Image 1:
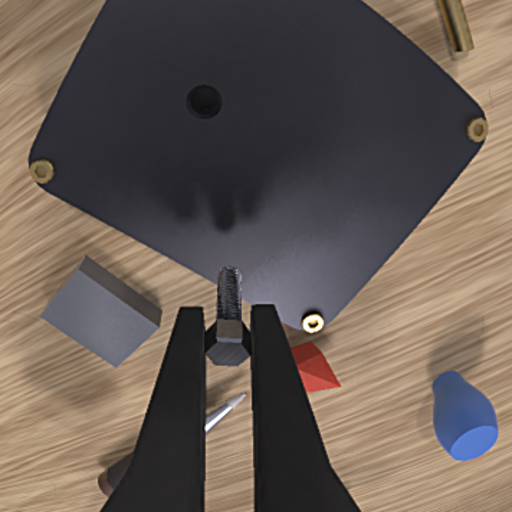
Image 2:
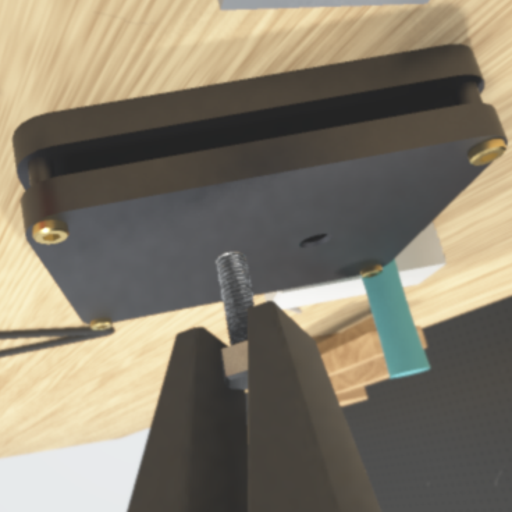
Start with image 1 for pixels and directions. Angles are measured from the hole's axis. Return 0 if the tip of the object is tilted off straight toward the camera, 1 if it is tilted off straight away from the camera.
0
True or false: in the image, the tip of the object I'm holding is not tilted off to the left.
True
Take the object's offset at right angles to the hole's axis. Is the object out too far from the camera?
Yes
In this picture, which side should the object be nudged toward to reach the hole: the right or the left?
It should be nudged toward the left.
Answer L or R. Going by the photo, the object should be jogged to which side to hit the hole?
L
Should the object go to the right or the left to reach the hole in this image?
The left
